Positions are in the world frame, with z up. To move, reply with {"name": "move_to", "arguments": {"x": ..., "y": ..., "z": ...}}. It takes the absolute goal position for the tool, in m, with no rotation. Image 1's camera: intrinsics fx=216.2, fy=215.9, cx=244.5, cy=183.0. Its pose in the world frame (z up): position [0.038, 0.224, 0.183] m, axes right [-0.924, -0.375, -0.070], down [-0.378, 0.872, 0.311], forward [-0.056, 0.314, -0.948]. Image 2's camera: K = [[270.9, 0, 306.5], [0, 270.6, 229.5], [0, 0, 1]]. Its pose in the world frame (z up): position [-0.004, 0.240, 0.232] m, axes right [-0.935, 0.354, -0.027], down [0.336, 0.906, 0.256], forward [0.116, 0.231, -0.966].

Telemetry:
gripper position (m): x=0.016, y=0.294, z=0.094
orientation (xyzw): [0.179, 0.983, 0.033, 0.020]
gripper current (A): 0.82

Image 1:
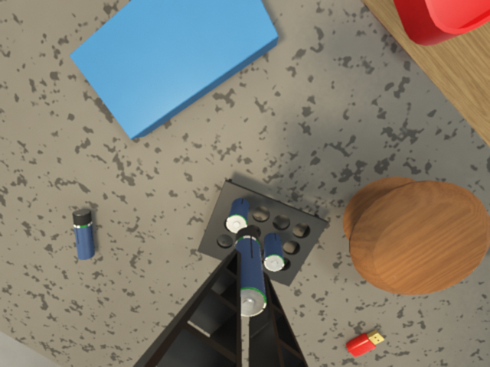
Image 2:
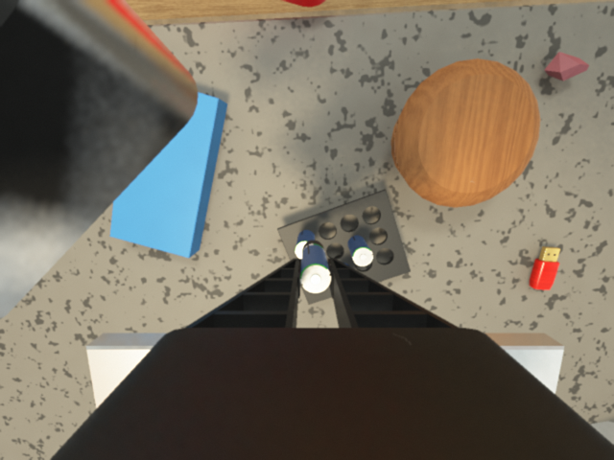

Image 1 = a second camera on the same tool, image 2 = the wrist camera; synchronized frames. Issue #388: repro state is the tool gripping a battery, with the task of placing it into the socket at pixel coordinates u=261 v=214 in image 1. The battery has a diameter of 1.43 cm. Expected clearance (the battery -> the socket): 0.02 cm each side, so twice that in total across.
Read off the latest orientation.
[0.179, 0.983, 0.033, 0.020]

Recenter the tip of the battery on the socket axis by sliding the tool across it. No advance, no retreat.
{"name": "move_to", "arguments": {"x": 0.005, "y": 0.298, "z": 0.094}}
